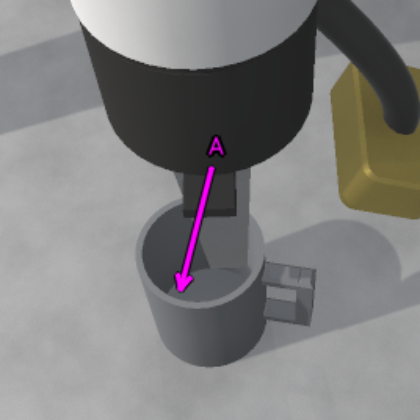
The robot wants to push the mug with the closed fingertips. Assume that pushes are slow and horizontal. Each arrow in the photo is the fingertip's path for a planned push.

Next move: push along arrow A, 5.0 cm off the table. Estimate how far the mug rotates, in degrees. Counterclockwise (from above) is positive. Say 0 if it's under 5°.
34
